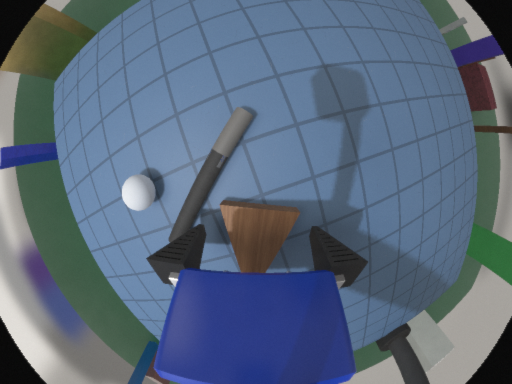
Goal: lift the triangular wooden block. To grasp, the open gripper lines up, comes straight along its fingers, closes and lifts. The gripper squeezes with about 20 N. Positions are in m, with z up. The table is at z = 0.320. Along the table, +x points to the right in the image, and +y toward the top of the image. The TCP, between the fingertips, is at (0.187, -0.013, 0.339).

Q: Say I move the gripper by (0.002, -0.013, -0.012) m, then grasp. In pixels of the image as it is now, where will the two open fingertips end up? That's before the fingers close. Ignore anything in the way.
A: (211, 237) and (307, 238)

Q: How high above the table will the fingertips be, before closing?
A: 0.008 m

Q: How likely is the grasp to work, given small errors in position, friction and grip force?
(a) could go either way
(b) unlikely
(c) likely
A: c

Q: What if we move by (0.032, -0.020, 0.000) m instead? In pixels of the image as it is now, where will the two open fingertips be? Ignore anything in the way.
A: (242, 251) and (339, 248)

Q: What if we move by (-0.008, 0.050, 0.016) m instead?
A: (183, 173) and (311, 174)

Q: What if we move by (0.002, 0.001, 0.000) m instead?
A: (207, 228) and (312, 229)
